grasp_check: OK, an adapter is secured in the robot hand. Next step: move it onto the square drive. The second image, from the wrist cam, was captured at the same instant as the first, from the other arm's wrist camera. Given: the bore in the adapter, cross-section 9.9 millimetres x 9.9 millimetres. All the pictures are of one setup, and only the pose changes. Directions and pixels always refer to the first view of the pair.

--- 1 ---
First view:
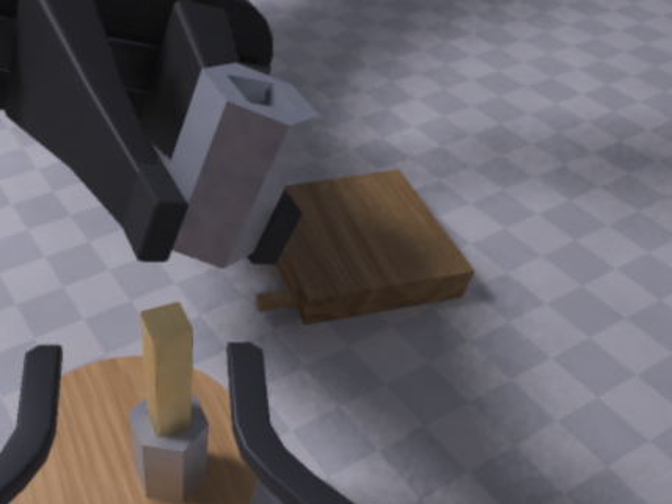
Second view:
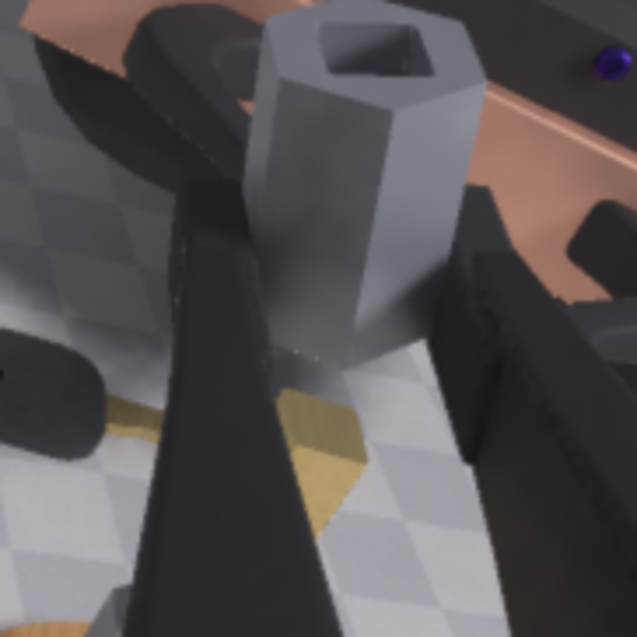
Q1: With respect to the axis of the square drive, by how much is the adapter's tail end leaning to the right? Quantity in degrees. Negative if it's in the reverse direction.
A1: +18
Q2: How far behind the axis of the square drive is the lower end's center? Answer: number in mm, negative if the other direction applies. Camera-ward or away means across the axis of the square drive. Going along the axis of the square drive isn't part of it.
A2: +7
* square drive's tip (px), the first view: (166, 321)

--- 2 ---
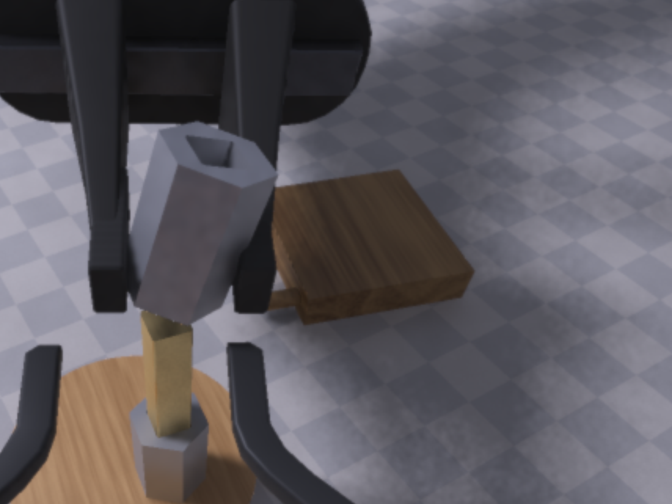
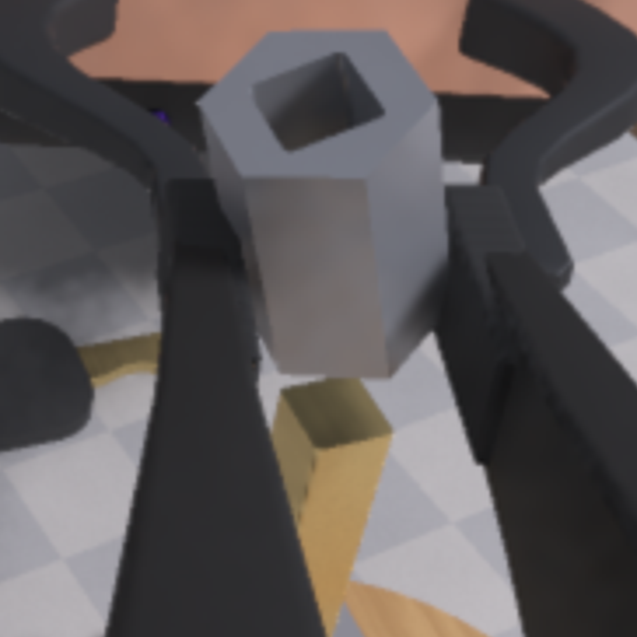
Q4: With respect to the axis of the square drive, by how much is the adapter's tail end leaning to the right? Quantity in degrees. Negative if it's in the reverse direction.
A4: +16
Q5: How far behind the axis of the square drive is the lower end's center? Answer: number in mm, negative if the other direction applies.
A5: -3
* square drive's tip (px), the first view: (166, 321)
